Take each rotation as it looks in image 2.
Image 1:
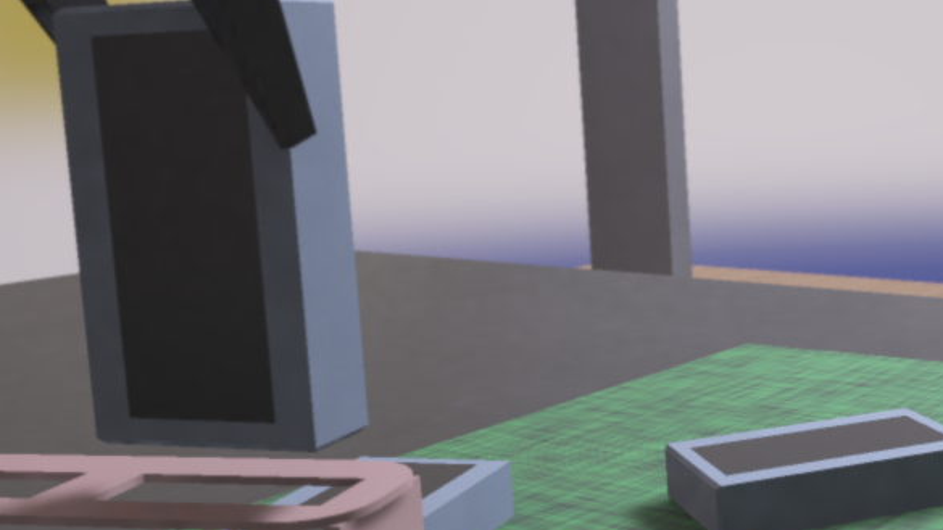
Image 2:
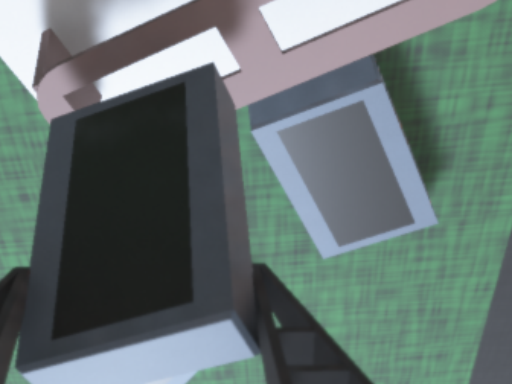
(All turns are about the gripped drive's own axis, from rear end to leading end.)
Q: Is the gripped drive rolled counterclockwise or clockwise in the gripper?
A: counterclockwise

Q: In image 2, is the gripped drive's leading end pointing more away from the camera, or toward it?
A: away

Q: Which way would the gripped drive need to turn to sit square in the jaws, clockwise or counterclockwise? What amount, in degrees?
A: clockwise, 23°
